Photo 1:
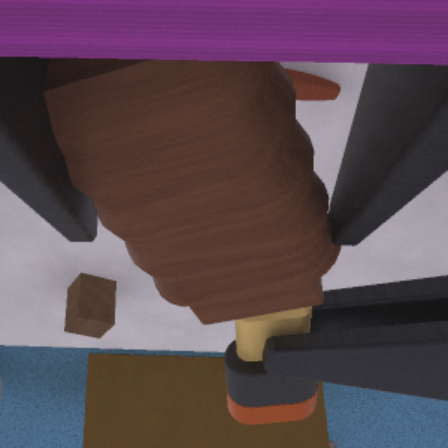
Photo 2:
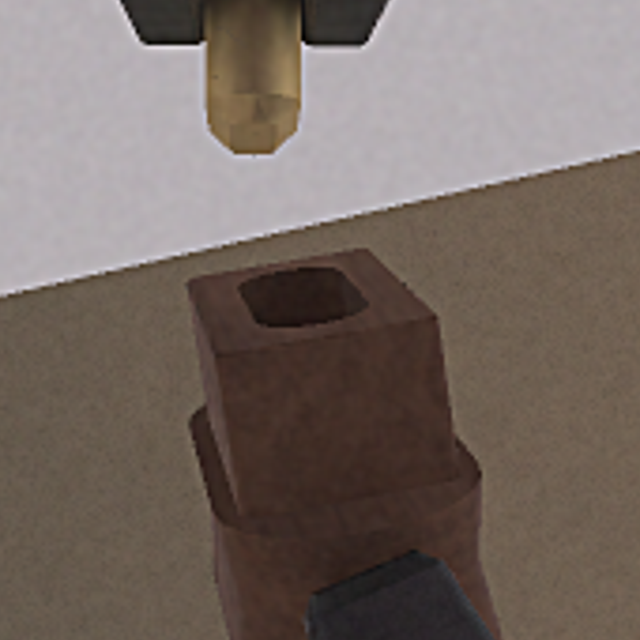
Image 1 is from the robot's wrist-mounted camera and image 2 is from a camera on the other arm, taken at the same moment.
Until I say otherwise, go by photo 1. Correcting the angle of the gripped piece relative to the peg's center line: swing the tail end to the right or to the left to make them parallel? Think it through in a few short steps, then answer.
Leading end at [259, 284]
50 mm back along its center line: [185, 150]
If it were straight, that would be at [258, 107]
The difference has a component of 71.2 px to the left
At about 5.35 px/mm, that's 71.2 / 5.35 = 13.3 mm
Its tail end leans asin(13.3 / 50) = 15° that way, so its leading end points to the right
Final answer: Right
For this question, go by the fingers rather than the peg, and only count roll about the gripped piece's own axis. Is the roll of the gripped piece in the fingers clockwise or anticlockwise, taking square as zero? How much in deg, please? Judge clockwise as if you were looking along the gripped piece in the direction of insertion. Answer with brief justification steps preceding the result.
Across its leading end, its midline runs from [201, 295] to [321, 272]
Square in the fingers, that would run from [201, 294] to [321, 274]
So it's rolled about 1° anticlockwise
Final answer: Anticlockwise, 1 degree
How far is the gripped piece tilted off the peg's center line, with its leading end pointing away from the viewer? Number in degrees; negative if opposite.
11
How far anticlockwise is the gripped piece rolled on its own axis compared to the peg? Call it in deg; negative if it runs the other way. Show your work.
Across its leading end, its midline runs from [201, 295] to [321, 272]
Matched to the peg, that would run from [201, 300] to [320, 267]
So it's rolled about 5° clockwise
Final answer: -5
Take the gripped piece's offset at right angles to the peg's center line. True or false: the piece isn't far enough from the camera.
True
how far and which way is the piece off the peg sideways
3.4 mm left
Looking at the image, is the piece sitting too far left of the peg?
Yes
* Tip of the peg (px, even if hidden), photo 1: [273, 303]
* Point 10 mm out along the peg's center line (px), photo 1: [273, 278]
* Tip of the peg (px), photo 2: [252, 139]
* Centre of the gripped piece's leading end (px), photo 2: [300, 295]
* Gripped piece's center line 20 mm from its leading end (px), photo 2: [334, 518]
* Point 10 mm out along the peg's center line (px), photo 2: [251, 259]
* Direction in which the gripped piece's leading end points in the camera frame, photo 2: [-0.15, -0.98, -0.16]
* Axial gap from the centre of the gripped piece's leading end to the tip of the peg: 12.6 mm
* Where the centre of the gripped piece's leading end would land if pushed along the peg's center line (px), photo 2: [300, 147]
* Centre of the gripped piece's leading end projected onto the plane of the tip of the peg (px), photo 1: [260, 317]
